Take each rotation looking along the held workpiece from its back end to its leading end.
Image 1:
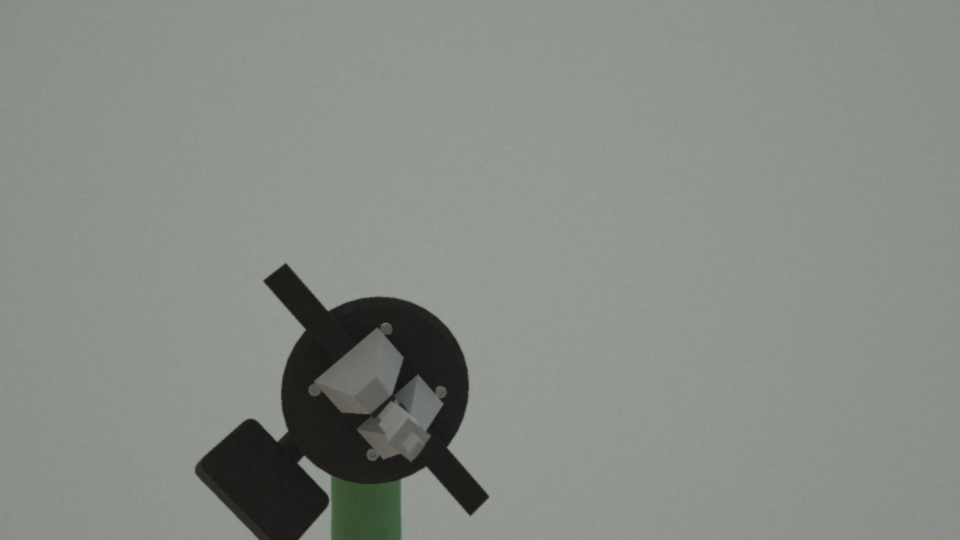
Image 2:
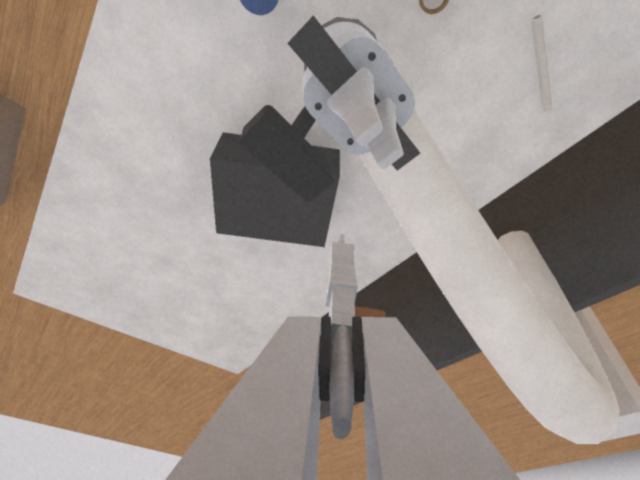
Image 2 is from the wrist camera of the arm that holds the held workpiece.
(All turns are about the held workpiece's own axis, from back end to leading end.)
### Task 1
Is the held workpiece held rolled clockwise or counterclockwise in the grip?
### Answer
Clockwise
